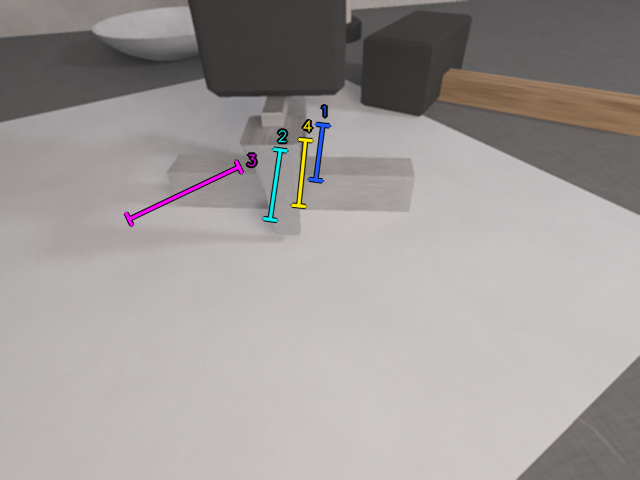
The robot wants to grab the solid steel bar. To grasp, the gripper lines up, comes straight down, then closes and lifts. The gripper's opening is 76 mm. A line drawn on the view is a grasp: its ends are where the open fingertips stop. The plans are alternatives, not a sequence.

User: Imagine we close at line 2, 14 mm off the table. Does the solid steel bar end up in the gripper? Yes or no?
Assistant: Yes

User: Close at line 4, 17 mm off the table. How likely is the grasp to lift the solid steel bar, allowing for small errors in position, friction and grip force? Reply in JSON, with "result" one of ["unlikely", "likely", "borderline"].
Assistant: {"result": "likely"}
